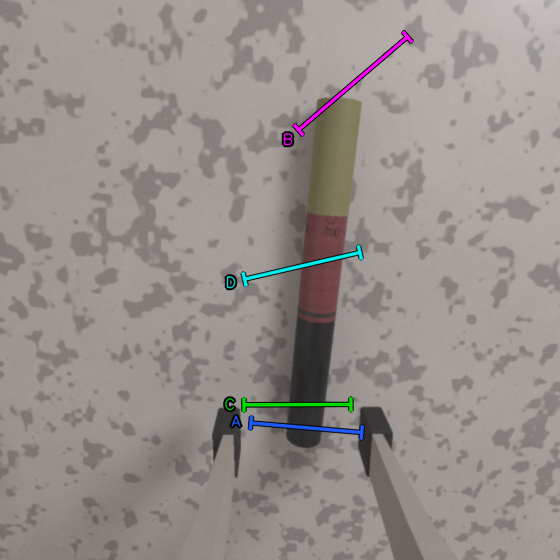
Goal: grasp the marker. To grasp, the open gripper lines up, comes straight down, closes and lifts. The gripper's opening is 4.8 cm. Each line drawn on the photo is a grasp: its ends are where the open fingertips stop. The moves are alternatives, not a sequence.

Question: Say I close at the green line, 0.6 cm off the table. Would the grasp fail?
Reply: No.

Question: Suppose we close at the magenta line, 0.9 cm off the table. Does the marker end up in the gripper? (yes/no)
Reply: no

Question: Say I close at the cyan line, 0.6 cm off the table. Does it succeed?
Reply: Yes
